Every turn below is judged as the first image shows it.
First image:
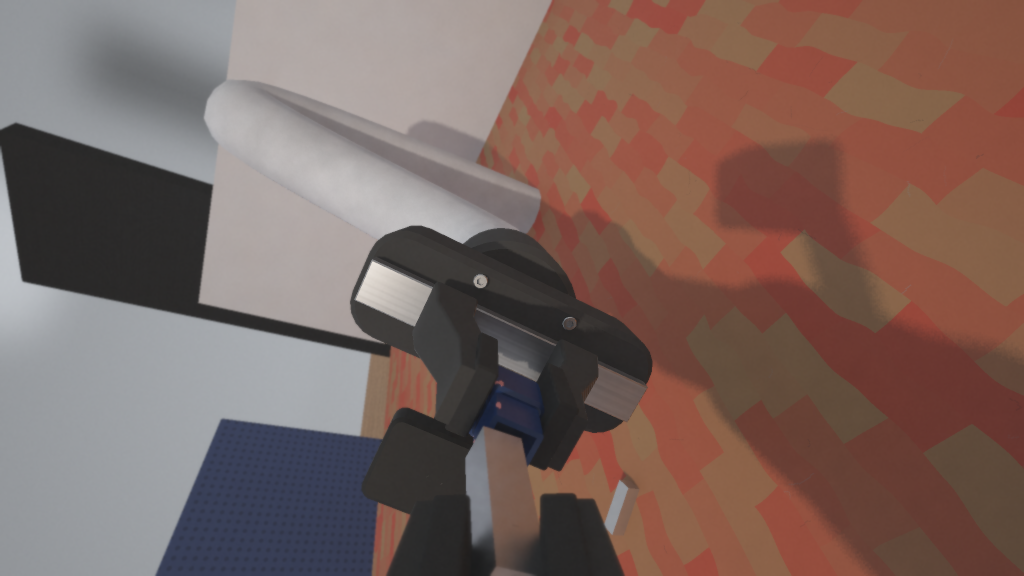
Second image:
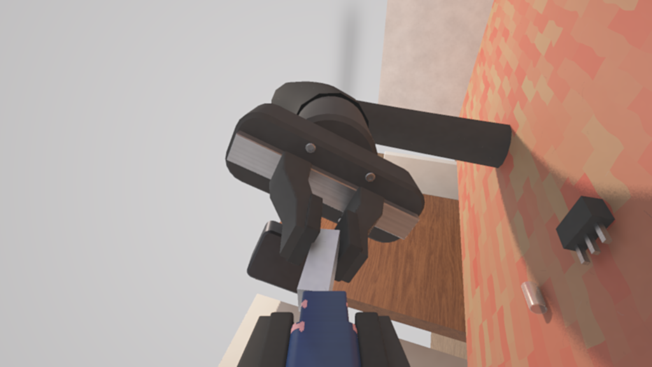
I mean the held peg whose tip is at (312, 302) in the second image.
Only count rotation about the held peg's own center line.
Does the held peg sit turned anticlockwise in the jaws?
no
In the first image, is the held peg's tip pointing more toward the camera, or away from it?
away
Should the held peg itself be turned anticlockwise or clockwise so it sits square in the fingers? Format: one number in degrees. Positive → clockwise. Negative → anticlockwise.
-27.2
